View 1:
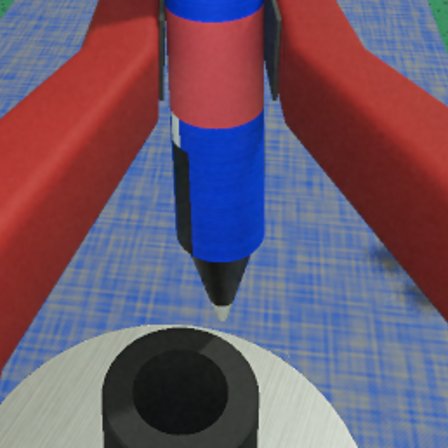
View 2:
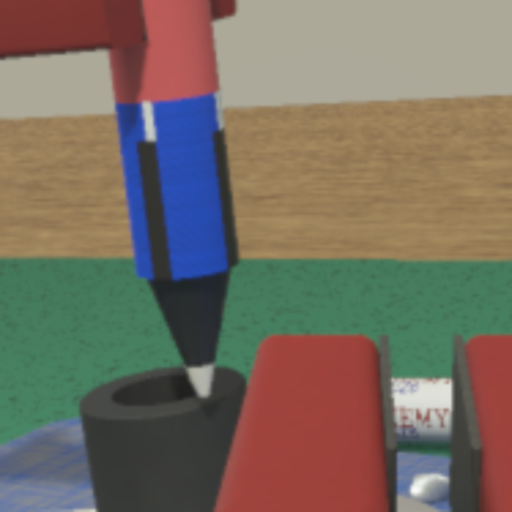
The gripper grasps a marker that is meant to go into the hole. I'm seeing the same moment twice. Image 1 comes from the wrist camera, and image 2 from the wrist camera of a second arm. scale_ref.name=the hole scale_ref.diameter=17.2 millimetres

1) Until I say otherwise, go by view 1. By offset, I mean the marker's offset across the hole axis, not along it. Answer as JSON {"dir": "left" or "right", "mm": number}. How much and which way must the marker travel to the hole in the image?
{"dir": "left", "mm": 7.7}
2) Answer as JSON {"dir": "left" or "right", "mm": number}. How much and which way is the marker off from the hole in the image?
{"dir": "right", "mm": 7.7}
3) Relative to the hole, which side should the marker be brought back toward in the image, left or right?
Left
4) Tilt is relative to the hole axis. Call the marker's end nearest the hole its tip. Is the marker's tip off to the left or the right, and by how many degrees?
The right, 2°
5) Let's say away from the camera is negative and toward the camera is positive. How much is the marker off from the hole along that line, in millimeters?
-14.1 mm
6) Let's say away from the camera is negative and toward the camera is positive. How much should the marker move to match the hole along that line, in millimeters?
+14.1 mm
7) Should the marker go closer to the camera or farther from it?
Closer
